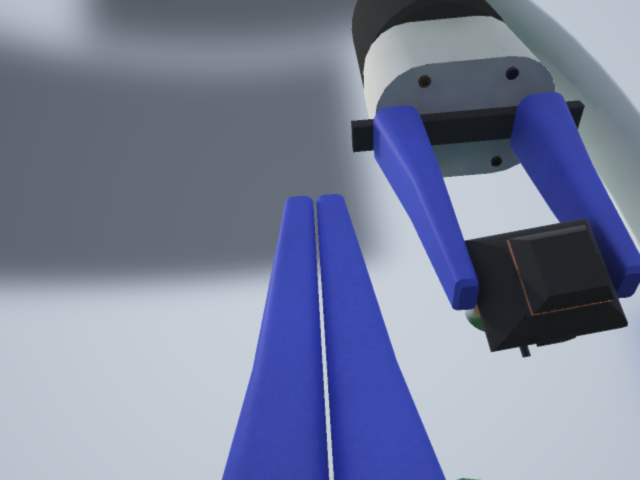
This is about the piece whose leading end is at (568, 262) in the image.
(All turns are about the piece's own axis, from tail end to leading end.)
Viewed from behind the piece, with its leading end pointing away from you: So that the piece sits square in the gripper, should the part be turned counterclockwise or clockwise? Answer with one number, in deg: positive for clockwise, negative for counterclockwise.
-6.2

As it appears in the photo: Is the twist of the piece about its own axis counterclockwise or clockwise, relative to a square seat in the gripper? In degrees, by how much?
counterclockwise, 6.2°

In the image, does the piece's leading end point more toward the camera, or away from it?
toward
